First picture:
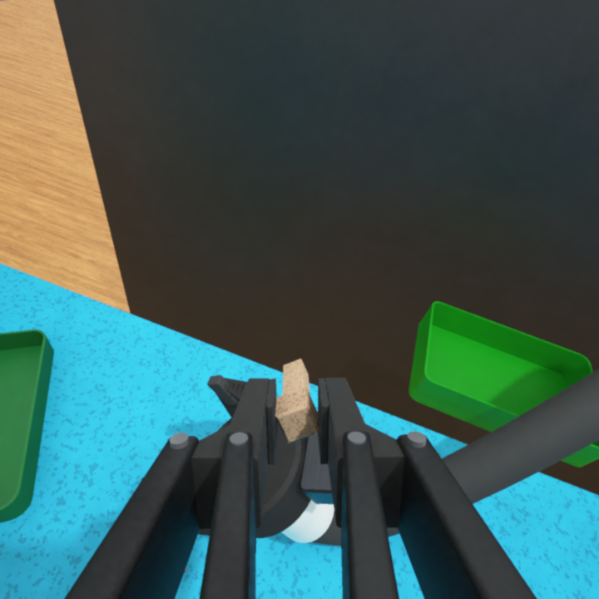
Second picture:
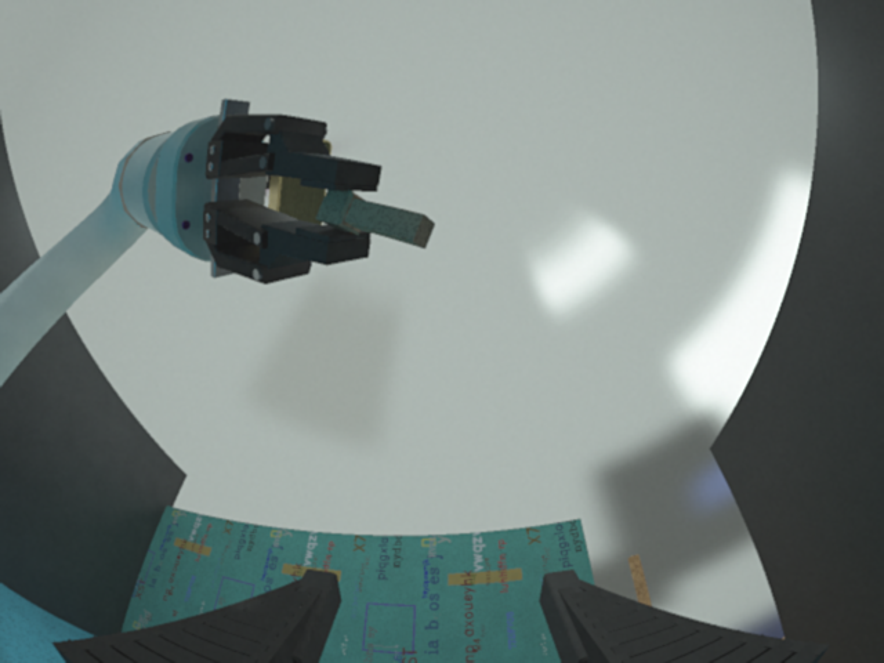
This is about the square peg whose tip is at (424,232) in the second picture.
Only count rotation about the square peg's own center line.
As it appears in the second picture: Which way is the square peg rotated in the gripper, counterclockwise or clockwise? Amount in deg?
clockwise, 22 degrees
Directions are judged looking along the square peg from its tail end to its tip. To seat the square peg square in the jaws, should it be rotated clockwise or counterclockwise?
clockwise
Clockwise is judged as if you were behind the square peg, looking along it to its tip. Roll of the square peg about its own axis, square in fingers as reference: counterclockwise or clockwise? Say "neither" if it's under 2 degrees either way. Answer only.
counterclockwise
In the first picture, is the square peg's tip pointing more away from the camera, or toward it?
away
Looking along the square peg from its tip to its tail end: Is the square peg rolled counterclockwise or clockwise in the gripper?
clockwise
